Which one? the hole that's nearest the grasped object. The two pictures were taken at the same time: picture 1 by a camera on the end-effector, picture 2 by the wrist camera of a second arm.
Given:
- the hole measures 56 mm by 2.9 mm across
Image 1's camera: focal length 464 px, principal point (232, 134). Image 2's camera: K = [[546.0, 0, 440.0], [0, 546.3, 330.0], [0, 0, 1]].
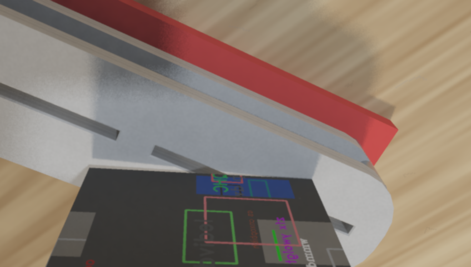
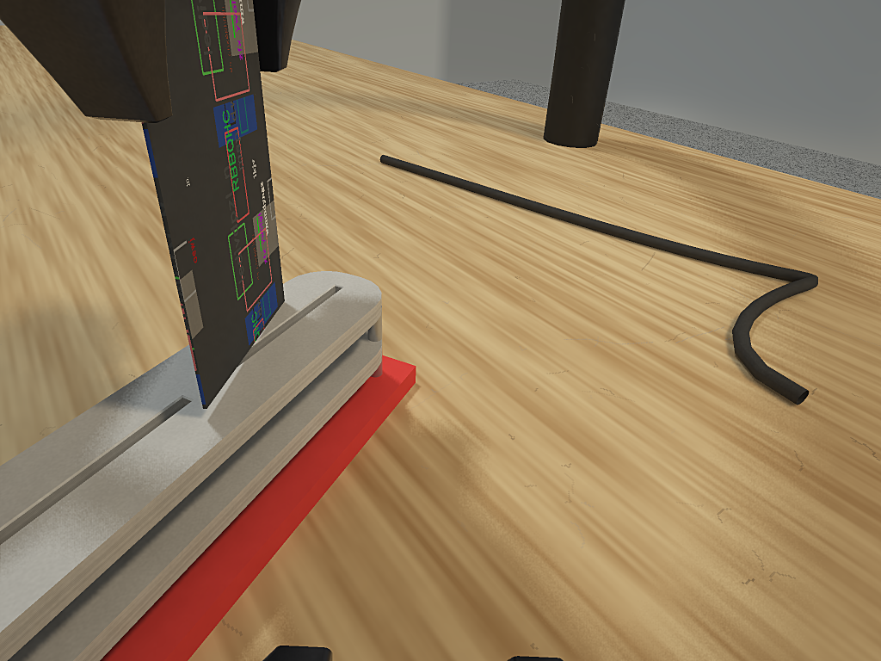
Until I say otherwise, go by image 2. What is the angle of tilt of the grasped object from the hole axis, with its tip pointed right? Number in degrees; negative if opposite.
-1
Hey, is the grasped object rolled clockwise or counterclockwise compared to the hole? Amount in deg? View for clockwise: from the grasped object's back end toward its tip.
counterclockwise, 20 degrees
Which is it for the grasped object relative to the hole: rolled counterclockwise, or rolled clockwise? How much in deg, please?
counterclockwise, 20 degrees
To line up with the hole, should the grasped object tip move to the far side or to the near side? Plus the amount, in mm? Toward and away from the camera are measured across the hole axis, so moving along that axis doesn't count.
far side, 10.7 mm
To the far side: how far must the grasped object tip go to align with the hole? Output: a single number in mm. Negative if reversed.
10.7
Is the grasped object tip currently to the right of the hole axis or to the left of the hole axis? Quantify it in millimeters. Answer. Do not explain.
left, 9.9 mm
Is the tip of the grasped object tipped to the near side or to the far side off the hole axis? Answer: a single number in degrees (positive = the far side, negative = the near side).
-3
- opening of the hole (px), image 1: (256, 192)
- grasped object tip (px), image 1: (203, 174)
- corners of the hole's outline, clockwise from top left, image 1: (154, 145), (354, 226), (348, 234), (150, 155)
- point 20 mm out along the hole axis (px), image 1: (262, 242)
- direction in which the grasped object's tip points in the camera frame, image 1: [-0.07, -0.41, 0.91]
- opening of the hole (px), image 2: (285, 325)
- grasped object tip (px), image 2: (250, 346)
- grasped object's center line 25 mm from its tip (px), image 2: (237, 260)
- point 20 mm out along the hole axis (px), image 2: (277, 263)
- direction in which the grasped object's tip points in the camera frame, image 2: [-0.05, 0.86, 0.50]
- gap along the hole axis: 1.4 mm
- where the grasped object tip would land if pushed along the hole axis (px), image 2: (251, 351)
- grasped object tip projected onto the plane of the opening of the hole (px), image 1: (203, 171)
